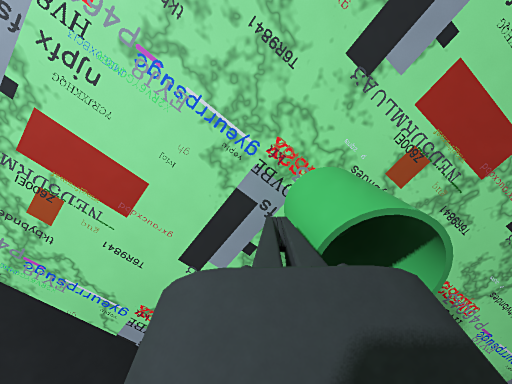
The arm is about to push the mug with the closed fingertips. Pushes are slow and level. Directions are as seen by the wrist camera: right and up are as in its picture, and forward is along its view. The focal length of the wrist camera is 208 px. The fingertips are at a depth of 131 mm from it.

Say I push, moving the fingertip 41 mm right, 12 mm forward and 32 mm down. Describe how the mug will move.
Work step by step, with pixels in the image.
The push goes from (276, 219) to (334, 263).
In the image, it goes mostly right.
The center of mass is at (340, 233). Projected to the push's height, it's at (352, 248).
The push's line passes below the center of mass.
Pushing right, below the center of mass, turns it counterclockwise.
Answer: It slides, and turns counterclockwise by about 35° (seen from above).

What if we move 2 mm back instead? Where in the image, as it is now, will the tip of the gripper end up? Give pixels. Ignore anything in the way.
(276, 219)

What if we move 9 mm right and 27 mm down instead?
(290, 261)

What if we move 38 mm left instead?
(215, 219)

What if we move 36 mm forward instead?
(271, 213)

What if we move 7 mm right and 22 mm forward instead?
(282, 215)

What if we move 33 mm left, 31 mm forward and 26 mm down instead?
(229, 247)

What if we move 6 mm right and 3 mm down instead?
(285, 224)

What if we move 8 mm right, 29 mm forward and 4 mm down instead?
(282, 219)
